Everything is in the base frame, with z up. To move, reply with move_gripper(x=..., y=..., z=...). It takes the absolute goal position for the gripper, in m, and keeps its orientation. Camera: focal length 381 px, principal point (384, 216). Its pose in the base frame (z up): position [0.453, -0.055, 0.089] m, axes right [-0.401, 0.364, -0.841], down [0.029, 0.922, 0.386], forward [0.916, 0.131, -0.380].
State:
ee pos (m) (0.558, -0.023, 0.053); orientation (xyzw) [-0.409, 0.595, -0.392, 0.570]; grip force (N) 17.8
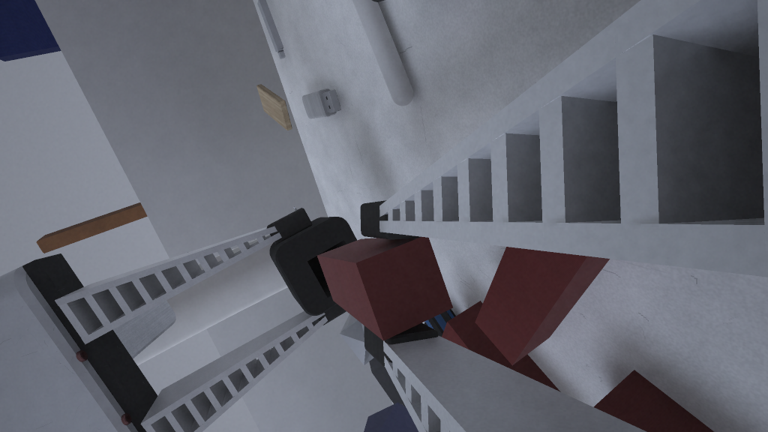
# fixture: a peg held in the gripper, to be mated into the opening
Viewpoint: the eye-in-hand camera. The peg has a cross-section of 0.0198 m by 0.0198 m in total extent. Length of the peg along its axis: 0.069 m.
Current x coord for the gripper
0.558 m
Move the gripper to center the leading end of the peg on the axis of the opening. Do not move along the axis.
move_gripper(x=0.558, y=-0.020, z=0.053)
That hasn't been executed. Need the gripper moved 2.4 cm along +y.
move_gripper(x=0.558, y=0.001, z=0.053)
